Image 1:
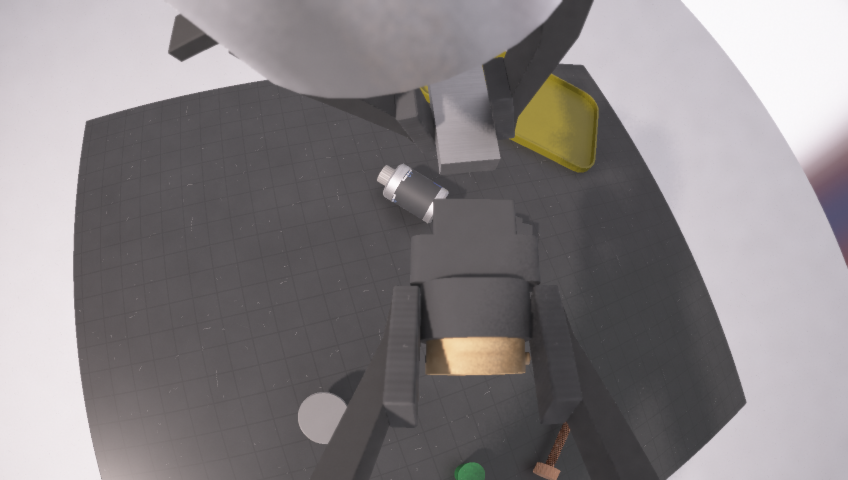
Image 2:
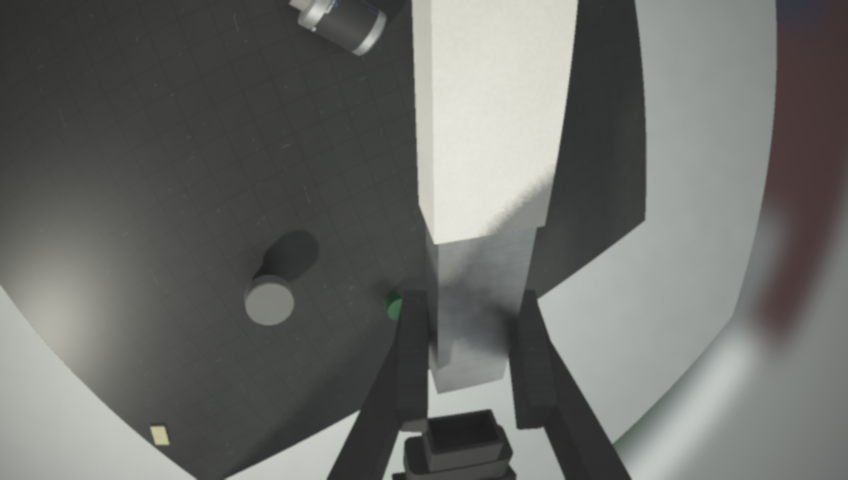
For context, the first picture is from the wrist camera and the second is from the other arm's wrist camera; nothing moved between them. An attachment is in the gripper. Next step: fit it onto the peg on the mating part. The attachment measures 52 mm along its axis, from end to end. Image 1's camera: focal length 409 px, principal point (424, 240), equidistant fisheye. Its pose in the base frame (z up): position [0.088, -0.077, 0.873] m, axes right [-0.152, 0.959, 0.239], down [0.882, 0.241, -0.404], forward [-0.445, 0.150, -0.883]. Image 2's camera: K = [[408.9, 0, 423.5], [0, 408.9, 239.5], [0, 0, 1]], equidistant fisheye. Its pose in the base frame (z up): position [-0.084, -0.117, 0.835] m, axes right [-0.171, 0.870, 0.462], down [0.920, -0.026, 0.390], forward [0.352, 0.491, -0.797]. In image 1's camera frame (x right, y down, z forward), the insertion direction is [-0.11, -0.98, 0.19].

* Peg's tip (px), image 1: (469, 167)
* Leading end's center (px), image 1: (472, 208)
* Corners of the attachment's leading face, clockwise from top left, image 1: (432, 198), (514, 198), (507, 218), (433, 218)
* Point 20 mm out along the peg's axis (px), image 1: (477, 219)
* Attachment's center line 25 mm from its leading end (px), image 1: (474, 283)
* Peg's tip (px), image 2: (465, 372)
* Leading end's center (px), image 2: (463, 430)
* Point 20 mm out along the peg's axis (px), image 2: (462, 400)
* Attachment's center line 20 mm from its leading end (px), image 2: (456, 459)
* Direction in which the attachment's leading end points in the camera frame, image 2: [0.06, -0.87, -0.49]
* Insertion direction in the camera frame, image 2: [-0.02, -0.77, -0.64]
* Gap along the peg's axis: 19.0 mm
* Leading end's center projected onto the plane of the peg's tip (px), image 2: (467, 406)
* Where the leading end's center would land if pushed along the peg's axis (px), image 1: (464, 155)
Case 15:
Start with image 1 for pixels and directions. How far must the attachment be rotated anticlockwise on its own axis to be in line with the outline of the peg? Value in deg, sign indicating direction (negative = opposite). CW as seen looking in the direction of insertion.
-1
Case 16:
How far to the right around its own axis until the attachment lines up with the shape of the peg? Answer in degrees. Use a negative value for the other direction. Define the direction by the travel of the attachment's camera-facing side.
1
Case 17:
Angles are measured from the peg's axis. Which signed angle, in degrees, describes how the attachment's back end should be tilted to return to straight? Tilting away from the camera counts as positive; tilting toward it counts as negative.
+10°
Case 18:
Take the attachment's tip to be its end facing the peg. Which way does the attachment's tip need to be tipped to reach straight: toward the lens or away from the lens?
Toward the lens, by 10°.
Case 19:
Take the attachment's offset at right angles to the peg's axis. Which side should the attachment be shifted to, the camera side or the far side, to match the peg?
The far side, 12.6 mm.
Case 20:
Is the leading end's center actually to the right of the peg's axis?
No
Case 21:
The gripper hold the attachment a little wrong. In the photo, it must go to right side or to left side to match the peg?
Right side
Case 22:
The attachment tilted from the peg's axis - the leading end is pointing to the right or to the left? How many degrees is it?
Right, 6°
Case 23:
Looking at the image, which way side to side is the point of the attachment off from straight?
Right
